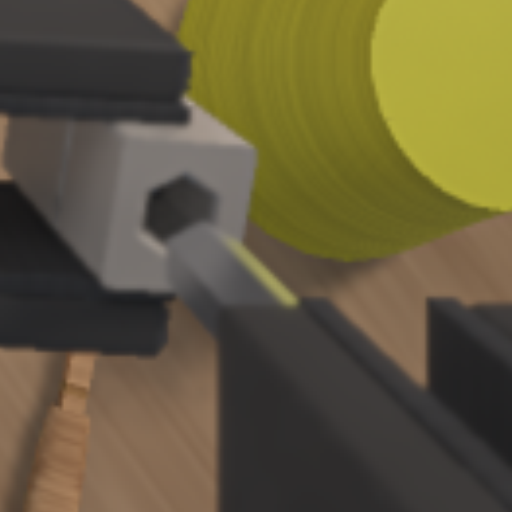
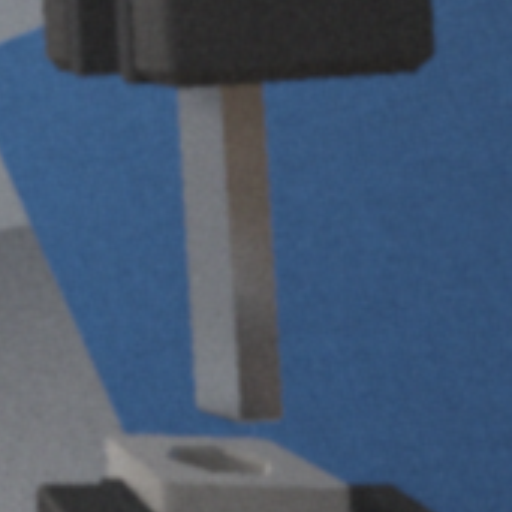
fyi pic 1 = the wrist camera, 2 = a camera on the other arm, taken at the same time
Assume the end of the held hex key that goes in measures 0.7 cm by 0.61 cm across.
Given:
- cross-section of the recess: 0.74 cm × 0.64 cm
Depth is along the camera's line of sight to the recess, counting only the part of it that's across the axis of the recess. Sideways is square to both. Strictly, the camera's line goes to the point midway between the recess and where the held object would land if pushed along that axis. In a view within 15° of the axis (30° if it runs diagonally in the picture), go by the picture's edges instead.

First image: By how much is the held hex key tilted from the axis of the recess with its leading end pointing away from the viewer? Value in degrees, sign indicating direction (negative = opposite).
9
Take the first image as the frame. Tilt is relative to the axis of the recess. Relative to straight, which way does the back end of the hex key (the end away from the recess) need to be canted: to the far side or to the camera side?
Far side
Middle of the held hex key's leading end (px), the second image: [238, 409]
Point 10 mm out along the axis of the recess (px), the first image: [243, 275]
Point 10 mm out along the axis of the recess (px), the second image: [210, 332]
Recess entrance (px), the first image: [179, 216]
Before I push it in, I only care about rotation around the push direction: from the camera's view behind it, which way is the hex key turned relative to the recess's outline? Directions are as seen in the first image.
Counterclockwise
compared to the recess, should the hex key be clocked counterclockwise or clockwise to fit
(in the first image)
clockwise
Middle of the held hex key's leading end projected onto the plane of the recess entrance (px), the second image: [241, 460]
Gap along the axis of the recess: 4.0 mm
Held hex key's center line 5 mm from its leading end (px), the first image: [224, 286]
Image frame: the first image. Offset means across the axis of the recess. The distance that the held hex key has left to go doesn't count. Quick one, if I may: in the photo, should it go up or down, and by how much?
Up, 1.5 mm
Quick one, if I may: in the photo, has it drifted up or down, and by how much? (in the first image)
Down, 1.5 mm
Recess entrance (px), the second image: [218, 459]
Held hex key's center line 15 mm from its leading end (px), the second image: [227, 226]
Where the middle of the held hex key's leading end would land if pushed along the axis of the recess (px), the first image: [175, 236]
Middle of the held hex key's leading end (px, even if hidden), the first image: [199, 259]
